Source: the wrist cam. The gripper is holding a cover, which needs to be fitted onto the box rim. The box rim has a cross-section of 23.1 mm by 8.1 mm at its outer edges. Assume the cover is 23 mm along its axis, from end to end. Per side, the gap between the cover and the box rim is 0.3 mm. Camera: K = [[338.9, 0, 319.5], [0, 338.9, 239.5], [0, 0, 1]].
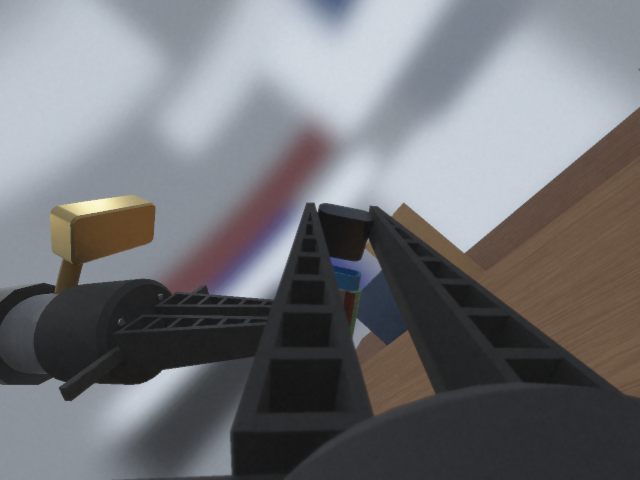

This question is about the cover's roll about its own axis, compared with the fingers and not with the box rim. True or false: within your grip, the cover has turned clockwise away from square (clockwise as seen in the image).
True
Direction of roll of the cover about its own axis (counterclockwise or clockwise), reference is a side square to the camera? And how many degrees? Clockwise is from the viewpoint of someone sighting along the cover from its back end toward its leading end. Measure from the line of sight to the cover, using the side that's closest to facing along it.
Counterclockwise, 10°
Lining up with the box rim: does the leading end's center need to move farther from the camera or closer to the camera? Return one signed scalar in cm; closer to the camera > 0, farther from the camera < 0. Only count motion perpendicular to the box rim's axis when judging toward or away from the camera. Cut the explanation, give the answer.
0.01
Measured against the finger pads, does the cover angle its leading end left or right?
Left
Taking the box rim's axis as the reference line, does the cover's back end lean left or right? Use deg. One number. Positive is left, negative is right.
-6
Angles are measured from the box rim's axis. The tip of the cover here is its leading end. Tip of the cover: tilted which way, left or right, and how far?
6° to the left
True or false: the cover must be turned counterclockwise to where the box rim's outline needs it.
False
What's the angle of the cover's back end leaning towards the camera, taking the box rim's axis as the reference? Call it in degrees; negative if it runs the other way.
9
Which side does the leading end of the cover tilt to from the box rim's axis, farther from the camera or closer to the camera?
Farther
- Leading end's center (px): (335, 252)
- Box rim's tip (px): (339, 269)
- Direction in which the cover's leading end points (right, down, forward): [-0.21, 0.85, 0.49]
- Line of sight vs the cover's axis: 60°
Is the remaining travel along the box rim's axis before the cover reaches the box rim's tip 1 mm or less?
No
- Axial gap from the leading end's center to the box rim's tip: 0.94 cm
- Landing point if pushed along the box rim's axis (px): (333, 268)
